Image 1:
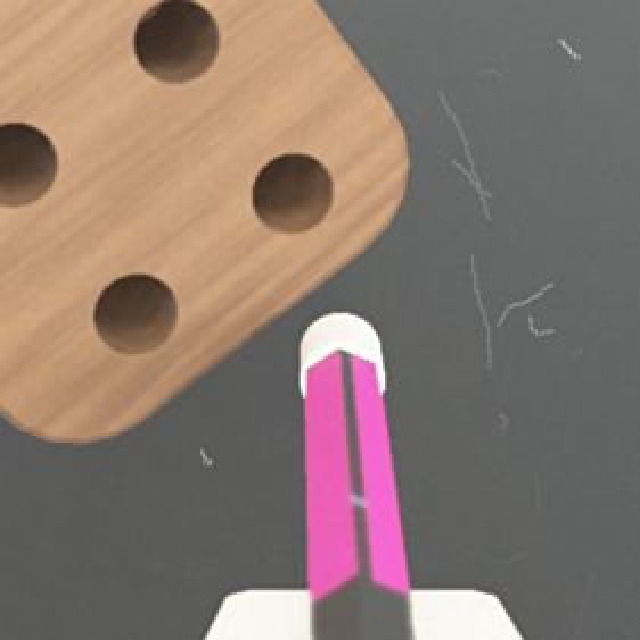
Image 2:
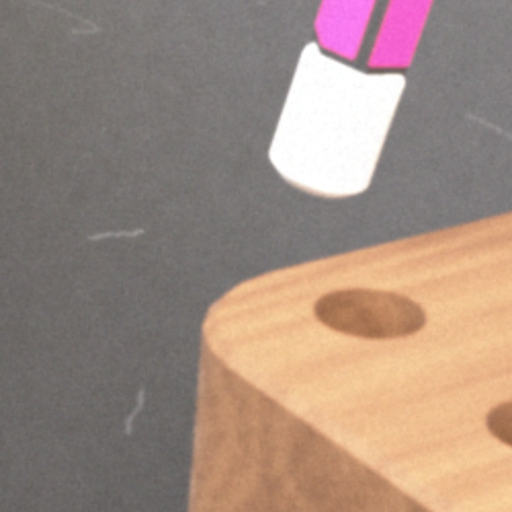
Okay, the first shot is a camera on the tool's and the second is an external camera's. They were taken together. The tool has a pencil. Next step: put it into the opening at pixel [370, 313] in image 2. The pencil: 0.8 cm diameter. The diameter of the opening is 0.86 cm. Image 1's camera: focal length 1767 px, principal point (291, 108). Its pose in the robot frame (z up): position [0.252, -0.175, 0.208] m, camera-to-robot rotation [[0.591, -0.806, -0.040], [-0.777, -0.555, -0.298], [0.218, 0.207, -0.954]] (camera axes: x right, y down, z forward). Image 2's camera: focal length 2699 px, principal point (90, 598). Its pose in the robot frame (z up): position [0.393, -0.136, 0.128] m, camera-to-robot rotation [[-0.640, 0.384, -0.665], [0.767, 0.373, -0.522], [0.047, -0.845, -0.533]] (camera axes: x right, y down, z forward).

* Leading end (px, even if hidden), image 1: (340, 348)
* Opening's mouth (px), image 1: (292, 193)
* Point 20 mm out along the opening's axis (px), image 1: (341, 249)
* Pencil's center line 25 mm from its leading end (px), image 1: (347, 443)
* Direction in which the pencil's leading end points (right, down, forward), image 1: [0.00, -0.20, 0.98]
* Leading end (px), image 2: (315, 178)
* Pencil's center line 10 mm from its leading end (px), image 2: (355, 62)
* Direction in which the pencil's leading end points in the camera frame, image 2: [-0.26, 0.80, 0.53]
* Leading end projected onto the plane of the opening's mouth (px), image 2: (311, 223)
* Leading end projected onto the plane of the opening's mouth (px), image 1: (331, 335)

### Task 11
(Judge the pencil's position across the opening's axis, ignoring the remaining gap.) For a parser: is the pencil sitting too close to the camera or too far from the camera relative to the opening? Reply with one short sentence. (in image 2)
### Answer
It is too far from the camera.

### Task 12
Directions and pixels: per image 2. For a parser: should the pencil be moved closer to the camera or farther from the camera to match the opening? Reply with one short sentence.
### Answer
It should be moved closer to the camera.

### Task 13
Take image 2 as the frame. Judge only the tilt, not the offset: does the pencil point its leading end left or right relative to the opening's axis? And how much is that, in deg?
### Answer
13 degrees left

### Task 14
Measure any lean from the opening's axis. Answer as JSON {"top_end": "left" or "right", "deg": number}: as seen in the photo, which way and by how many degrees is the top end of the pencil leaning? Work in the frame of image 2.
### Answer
{"top_end": "right", "deg": 13}

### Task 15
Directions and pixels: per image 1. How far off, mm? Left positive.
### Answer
-4.0 mm

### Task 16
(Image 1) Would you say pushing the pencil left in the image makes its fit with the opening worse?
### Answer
No
